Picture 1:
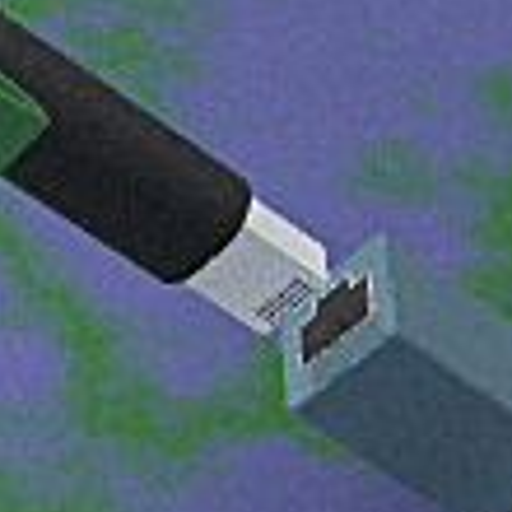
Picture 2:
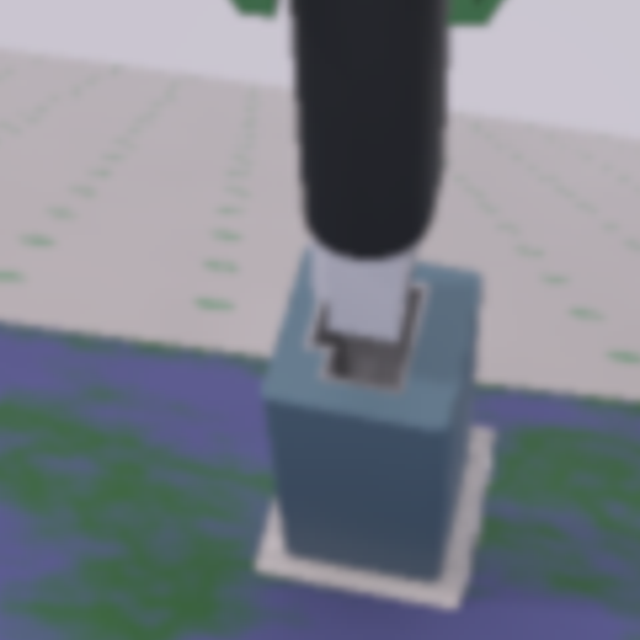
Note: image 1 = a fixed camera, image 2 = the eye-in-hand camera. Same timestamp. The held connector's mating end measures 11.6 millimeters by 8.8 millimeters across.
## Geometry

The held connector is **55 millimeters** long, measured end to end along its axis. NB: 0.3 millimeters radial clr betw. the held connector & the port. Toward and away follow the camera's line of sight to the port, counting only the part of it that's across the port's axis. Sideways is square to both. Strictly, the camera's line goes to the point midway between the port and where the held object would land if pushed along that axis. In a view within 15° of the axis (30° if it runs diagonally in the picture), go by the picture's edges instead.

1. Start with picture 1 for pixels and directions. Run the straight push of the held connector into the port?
Yes. It's lined up and straight, so guide it straight in.
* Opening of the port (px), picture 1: [335, 320]
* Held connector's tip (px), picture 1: [295, 292]
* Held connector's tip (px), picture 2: [375, 287]
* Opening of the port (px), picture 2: [374, 331]
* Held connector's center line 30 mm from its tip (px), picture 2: [373, 73]
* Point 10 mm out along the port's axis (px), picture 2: [374, 271]
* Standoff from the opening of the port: 7.2 mm
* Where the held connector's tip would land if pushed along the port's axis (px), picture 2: [376, 329]
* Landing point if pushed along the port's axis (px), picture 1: [336, 320]
